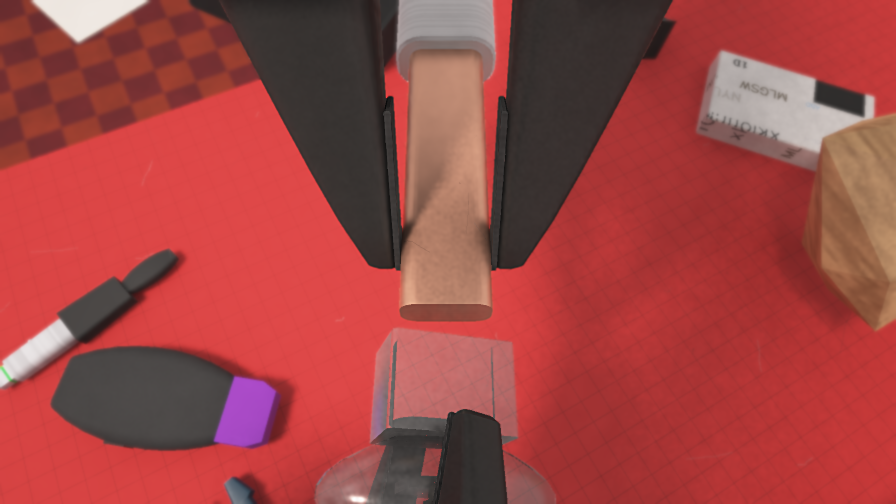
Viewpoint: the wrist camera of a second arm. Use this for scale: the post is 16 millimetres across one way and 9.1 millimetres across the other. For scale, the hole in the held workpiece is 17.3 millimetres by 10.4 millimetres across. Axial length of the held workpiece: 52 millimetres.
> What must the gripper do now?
Tilt the held workpiece's tail end 3° farther from the camera, pivoting on its leading end. Turn it 18° counterclockwise, as seen from its tail end. Shift the held workpiece 0.5 mm right and 6.0 mm closer to the camera. Then push it straight on.
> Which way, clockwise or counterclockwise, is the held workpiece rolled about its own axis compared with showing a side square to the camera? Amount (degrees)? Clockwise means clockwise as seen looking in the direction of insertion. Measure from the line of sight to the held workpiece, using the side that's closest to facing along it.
Clockwise, 18°
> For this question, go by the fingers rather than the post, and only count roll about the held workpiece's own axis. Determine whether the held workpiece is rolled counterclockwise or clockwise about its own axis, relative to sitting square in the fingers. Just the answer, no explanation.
Counterclockwise
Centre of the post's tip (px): x=445, y=313
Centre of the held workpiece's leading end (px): x=442, y=347
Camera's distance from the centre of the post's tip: 9.5 cm
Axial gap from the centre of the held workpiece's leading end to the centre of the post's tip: 4.3 mm
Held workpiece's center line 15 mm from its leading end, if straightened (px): x=442, y=435
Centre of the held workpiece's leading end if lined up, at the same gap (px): x=445, y=337
